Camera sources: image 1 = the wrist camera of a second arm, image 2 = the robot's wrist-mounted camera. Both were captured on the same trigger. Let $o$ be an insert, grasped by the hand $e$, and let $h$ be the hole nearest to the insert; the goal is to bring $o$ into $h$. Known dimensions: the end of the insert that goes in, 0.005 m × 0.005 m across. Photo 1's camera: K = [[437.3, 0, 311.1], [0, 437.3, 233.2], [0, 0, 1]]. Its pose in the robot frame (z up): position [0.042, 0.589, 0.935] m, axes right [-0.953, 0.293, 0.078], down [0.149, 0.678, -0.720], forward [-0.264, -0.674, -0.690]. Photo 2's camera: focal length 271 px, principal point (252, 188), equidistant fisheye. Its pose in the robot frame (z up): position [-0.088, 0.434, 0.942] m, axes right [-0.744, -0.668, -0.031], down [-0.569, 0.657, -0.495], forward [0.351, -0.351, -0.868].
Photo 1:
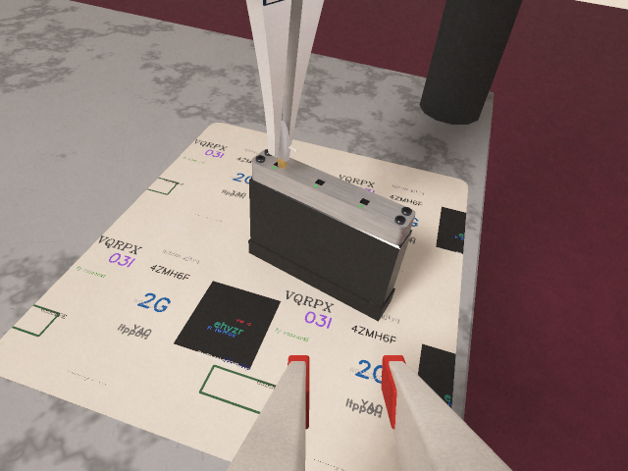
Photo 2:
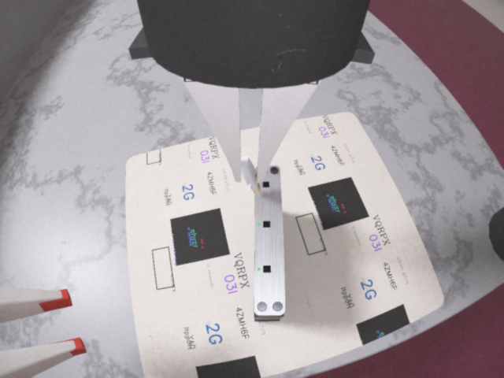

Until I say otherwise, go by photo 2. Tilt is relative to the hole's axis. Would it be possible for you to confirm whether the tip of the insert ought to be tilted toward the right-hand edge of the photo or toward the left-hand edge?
It ought to be tilted toward the left-hand edge.

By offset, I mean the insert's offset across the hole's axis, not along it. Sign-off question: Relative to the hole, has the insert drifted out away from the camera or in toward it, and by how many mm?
In toward the camera, 8.2 mm

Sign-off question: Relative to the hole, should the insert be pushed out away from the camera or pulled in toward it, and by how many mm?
Out away from the camera, 8.2 mm

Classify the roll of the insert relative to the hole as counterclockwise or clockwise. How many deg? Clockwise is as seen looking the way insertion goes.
Hard to tell from this view: probably between 13.0° clockwise and 23.0° counterclockwise. A closer look or another angle would help.

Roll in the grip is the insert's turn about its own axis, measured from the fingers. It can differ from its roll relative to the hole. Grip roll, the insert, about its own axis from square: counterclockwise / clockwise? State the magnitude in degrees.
Hard to tell from this view: probably between 14.0° clockwise and 22.0° counterclockwise. I'd look again from closer, or from another side.
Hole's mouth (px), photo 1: (278, 164)
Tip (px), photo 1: (283, 165)
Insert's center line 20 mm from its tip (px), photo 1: (280, 142)
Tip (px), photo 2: (257, 189)
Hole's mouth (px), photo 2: (266, 184)
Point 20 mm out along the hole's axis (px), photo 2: (266, 170)
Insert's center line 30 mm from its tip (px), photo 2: (246, 167)
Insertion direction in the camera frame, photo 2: [0.03, 0.49, 0.87]
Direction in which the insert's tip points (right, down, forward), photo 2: [0.24, 0.48, 0.84]
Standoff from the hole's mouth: 6.2 mm
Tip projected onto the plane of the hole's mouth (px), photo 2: (257, 193)
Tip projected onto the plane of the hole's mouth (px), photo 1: (282, 173)

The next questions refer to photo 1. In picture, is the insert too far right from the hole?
Yes

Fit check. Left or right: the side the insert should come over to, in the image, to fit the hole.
Left
